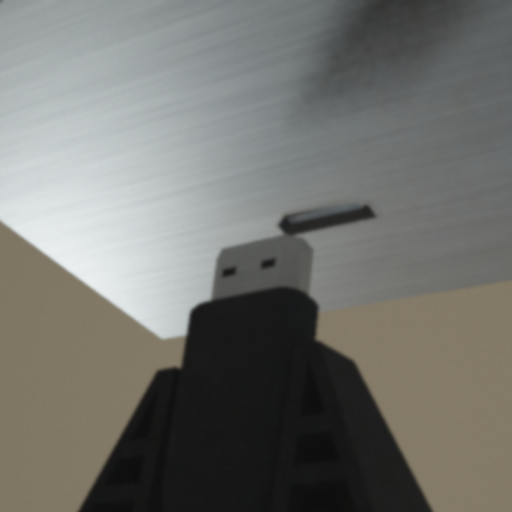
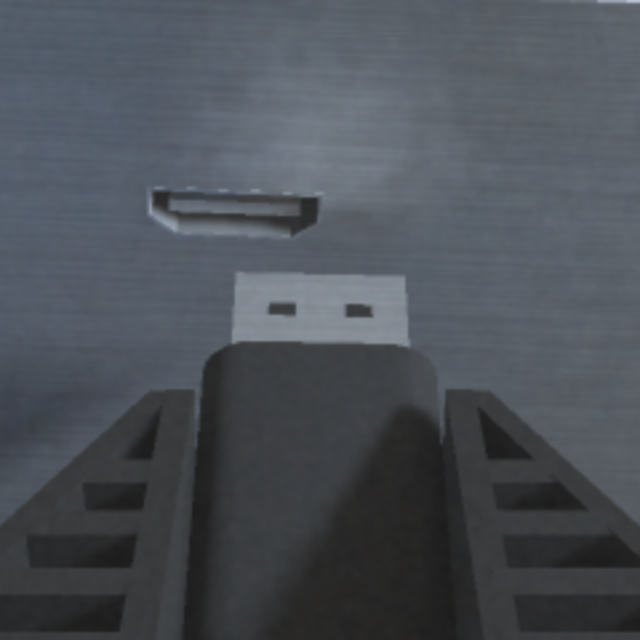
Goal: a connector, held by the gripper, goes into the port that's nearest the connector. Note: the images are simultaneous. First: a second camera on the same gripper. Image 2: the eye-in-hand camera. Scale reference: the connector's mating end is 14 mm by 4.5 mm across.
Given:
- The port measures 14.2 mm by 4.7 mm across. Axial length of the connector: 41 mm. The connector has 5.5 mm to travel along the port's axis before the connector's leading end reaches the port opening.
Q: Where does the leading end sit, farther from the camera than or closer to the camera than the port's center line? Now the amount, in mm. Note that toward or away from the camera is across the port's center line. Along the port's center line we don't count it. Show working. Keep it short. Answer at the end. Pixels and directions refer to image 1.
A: Image 1: leading end at (261, 249), port at (323, 217)
Image 2: leading end at (319, 291), port at (234, 214)
Let g be the gap along the axis, d the offset away from image 1's camera, and s the offset to the right in image 1
s ≈ -8.0 mm
In image 1 it looks 5.1 mm out along the axis: 0.82 g + 0.57 d + 0.02 s = 5.1
In image 2 it looks 6.0 mm out along the axis: 0.68 g - 0.63 d - 0.38 s = 6.0
Solving: g = 5.5 mm, d = 1.3 mm
Answer: farther, 1.3 mm

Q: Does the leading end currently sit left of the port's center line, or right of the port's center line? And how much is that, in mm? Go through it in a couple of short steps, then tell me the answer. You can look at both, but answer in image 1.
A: Leading end at (261, 249), port at (323, 217)
Gap along the axis ≈ 5.5 mm
Pushed straight in, it lands at (265, 215)
Its miss has a component of 58.4 px left
Scale that way ≈ 7.27 px/mm
Offset = 58.4 / 7.27 = 8.0 mm
Answer: left, 8.0 mm
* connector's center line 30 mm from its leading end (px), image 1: (234, 456)
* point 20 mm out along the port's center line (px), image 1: (311, 347)
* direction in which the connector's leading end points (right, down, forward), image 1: [0.07, -0.93, 0.36]
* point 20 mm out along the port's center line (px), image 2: (223, 396)
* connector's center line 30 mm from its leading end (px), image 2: (319, 607)
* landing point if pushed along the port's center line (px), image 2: (319, 245)
